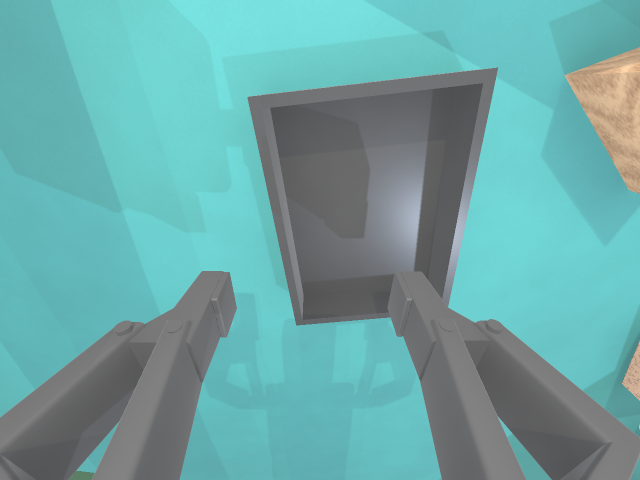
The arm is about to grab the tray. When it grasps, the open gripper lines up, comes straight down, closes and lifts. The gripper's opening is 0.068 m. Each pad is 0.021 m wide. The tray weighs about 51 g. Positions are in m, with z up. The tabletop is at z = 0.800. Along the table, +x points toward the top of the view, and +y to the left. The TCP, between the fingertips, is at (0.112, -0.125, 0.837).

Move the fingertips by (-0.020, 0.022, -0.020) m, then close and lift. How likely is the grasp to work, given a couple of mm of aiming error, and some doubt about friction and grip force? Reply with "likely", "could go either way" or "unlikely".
could go either way
